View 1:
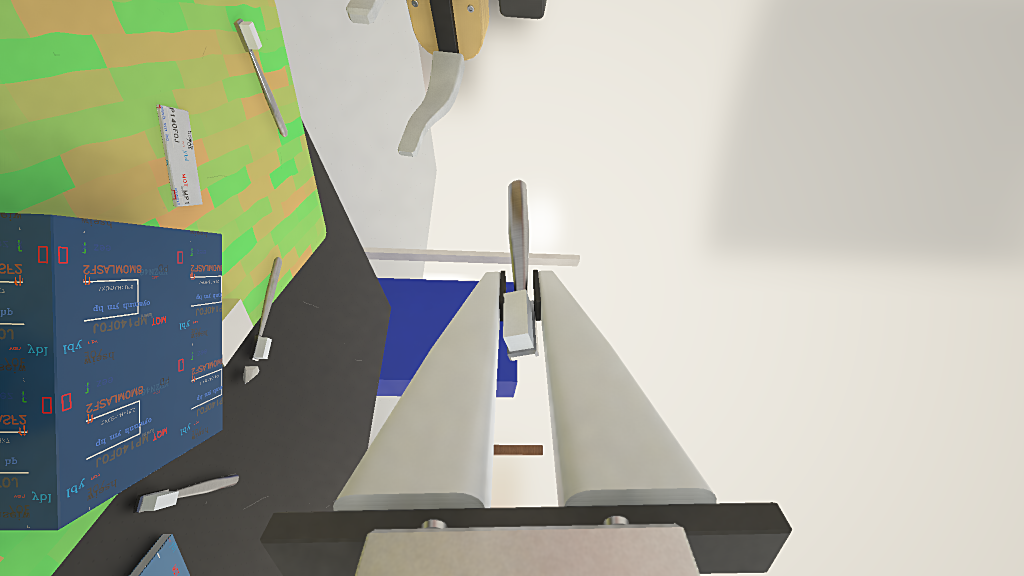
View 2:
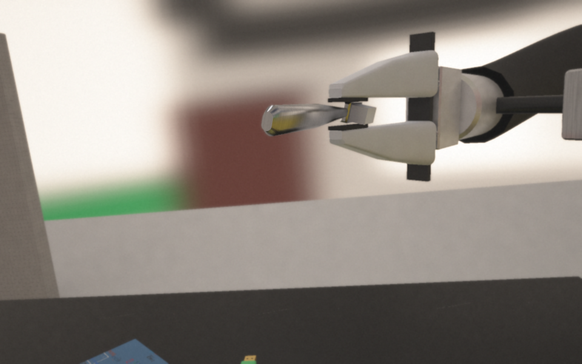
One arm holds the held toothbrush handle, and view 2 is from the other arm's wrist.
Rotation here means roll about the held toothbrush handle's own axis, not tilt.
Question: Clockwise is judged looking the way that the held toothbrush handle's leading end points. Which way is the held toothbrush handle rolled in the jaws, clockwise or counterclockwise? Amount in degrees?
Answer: counterclockwise, 13°
